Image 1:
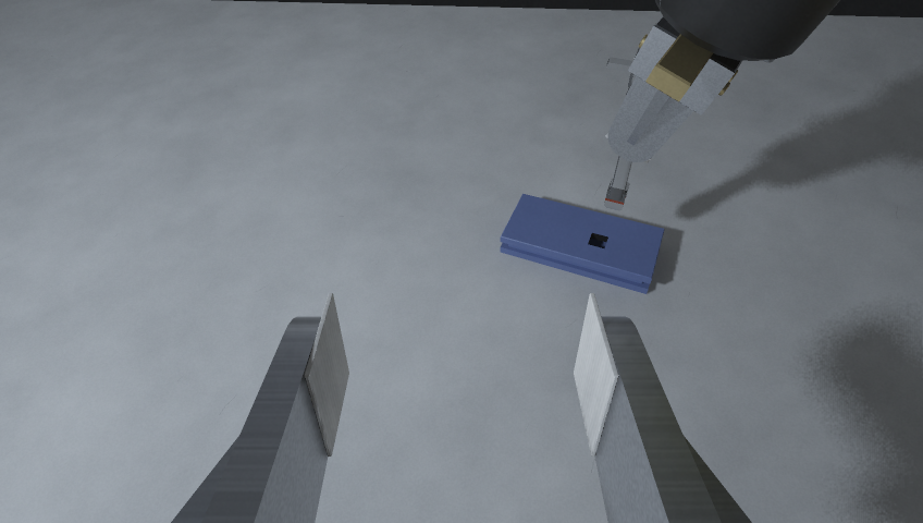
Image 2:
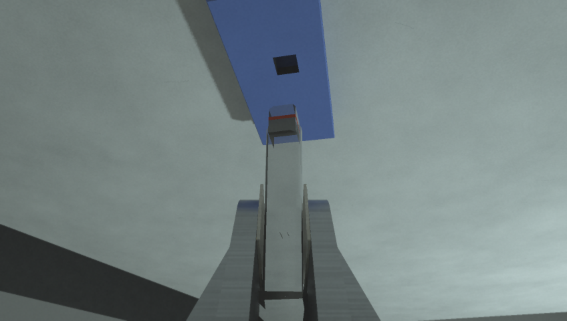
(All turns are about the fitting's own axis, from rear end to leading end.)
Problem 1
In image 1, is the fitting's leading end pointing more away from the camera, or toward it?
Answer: away
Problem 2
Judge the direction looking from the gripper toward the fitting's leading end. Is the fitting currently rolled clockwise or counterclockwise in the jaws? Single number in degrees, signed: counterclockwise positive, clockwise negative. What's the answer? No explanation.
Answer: 11
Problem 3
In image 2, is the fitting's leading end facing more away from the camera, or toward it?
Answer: away
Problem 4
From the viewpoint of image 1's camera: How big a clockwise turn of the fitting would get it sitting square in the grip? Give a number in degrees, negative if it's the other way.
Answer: 11
